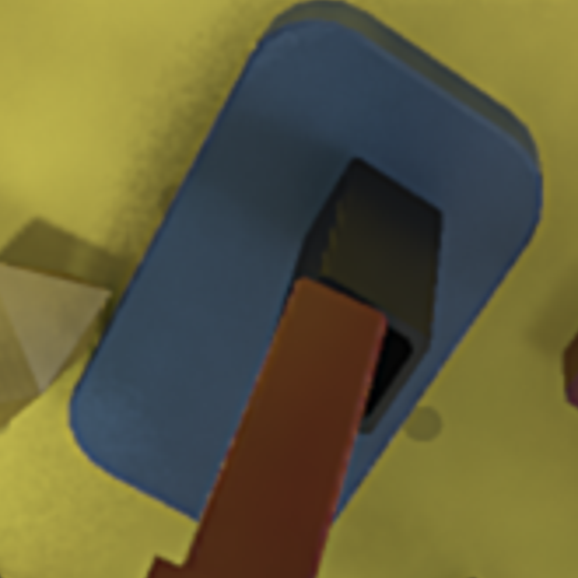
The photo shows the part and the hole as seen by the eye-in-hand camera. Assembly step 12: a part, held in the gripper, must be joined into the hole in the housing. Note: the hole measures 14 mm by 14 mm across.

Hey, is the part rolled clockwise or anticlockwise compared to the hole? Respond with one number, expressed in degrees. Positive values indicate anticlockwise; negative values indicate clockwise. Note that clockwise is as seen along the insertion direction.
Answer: 8
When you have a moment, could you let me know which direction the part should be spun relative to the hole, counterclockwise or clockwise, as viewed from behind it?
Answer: Clockwise
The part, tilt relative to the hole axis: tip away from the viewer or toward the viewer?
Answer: toward
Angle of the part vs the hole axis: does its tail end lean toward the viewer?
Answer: no
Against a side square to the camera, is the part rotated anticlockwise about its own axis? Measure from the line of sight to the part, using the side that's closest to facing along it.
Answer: no
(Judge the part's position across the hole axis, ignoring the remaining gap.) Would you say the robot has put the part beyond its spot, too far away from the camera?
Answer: No
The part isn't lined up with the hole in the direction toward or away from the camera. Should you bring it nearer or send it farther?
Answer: Farther
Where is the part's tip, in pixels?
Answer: (327, 336)
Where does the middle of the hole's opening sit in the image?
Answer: (345, 358)
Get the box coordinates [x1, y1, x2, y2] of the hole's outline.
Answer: [273, 286, 419, 425]
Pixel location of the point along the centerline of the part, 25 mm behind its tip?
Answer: (293, 434)
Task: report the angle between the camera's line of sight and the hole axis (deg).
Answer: 25
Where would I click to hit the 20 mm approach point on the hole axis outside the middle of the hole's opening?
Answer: (330, 429)
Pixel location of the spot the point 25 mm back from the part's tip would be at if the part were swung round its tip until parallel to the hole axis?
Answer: (305, 428)
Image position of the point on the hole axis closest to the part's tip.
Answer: (344, 365)
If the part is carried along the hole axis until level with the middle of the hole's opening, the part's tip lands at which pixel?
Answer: (328, 329)
